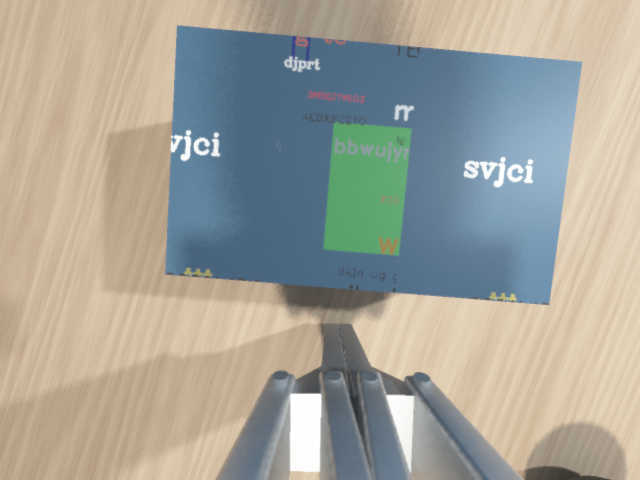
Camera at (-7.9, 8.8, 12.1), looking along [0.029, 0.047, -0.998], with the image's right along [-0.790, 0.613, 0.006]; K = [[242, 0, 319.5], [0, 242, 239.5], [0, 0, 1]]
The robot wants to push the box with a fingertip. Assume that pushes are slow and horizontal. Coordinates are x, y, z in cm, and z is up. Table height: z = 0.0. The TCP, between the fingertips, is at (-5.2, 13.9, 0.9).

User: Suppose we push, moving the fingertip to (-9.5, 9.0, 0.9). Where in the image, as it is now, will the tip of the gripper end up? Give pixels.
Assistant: (347, 208)

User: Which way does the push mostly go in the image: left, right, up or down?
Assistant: up

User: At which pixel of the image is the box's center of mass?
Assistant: (356, 184)

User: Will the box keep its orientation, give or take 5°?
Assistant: Yes.

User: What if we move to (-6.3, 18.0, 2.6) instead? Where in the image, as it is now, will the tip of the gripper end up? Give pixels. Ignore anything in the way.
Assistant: (424, 427)

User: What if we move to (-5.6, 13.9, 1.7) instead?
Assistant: (346, 349)

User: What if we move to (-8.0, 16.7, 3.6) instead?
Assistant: (450, 395)

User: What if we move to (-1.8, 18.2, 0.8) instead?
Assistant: (337, 454)
